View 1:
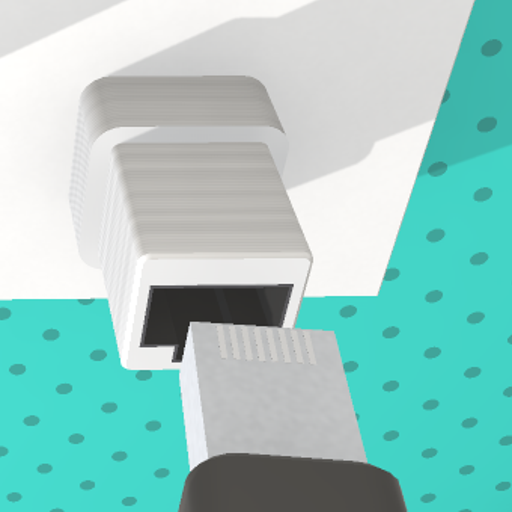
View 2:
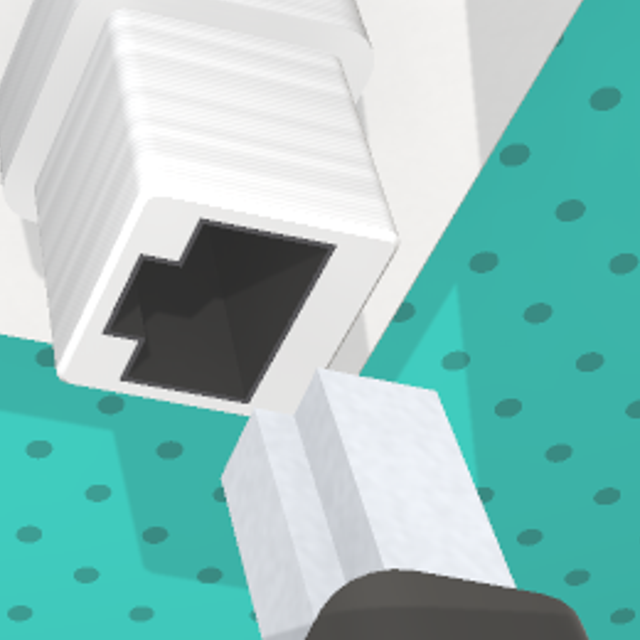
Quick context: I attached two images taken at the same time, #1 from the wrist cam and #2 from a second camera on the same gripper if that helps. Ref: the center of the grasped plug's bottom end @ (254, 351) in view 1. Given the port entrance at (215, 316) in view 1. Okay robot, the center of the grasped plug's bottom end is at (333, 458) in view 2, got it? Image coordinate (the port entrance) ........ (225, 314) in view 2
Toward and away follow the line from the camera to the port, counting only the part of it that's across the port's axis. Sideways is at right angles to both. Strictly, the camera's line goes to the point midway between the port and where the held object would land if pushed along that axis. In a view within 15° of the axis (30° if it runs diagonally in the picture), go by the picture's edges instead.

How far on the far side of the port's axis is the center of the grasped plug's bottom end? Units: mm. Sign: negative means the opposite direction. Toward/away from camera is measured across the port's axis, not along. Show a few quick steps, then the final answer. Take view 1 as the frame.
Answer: View 1: tip at (254, 351), port at (215, 316)
View 2: tip at (333, 458), port at (225, 314)
Let g be the gap along the axis, d the offset away from view 1's camera, and s the offset to the right in view 1
s ≈ 2.3 mm
In view 1 it looks 3.6 mm out along the axis: 0.75 g + 0.67 d - 0.01 s = 3.6
In view 2 it looks 4.0 mm across the axis (right is positive): -0.99 d - 0.16 s = 4.0
Solving: g = 8.8 mm, d = -4.4 mm
=> -4.4
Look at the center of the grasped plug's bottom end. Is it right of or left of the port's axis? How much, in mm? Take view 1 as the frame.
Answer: right, 2.3 mm
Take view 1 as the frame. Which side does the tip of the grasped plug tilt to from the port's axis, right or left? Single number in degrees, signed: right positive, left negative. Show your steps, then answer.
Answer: Tip at (254, 351)
10 mm back along its center line: (272, 450)
If it were straight, that would be at (286, 449)
The difference has a component of 13.5 px left
At about 13.28 px/mm, that's 13.5 / 13.28 = 1.0 mm
Its tail end leans asin(1.0 / 10) = 6° that way, so its tip points right
=> 6
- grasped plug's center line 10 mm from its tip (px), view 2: (381, 603)
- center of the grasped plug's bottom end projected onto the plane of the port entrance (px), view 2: (302, 337)
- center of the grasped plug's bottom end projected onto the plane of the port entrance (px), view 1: (230, 277)
